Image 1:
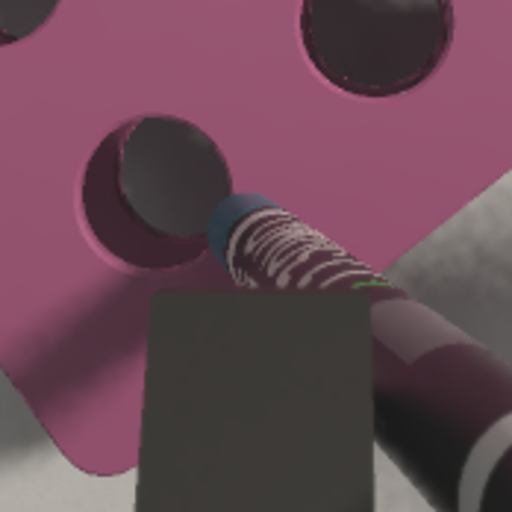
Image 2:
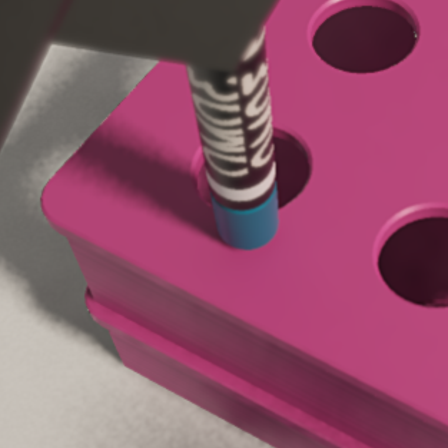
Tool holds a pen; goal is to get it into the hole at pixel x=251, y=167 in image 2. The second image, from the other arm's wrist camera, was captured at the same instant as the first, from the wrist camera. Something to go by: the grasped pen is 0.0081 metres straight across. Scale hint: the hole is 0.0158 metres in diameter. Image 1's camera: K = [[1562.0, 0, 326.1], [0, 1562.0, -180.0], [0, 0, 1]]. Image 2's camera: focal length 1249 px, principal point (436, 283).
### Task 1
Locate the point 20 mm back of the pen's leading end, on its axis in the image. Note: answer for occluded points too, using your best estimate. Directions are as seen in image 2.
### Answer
(239, 157)

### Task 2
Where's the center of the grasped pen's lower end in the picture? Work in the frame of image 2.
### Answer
(248, 224)

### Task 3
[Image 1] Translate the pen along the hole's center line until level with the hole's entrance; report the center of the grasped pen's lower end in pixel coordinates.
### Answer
(245, 230)

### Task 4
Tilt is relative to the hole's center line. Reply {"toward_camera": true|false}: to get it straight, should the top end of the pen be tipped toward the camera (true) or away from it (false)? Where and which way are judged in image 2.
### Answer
{"toward_camera": false}

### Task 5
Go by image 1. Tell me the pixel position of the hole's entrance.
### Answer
(153, 195)

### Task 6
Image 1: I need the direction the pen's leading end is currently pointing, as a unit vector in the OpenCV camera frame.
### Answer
[-0.20, 0.12, 0.97]

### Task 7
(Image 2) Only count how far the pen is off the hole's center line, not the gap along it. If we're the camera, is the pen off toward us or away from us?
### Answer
toward us

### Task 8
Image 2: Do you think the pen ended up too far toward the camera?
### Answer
Yes

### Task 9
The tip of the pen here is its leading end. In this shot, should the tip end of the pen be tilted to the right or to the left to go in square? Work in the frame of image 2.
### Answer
It should be tilted to the right.

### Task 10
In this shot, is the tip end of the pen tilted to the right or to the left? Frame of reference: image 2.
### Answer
It's tilted to the left.

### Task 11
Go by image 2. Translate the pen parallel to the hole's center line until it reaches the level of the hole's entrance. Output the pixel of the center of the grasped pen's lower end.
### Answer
(249, 228)

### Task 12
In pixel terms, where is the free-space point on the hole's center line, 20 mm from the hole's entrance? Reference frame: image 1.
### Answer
(121, 220)

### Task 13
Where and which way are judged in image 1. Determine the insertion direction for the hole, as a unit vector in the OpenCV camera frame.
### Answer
[0.03, 0.12, 0.99]

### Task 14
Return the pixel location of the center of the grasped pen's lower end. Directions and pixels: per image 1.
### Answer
(245, 231)

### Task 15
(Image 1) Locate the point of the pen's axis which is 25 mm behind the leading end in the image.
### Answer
(287, 268)

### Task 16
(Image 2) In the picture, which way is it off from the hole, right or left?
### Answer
left

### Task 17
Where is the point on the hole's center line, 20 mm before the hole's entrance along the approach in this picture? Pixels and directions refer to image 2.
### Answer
(230, 66)

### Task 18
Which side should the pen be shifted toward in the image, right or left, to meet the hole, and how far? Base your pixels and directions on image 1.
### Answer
Left, 10 mm

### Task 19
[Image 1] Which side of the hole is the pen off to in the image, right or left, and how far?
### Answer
Right, 10 mm
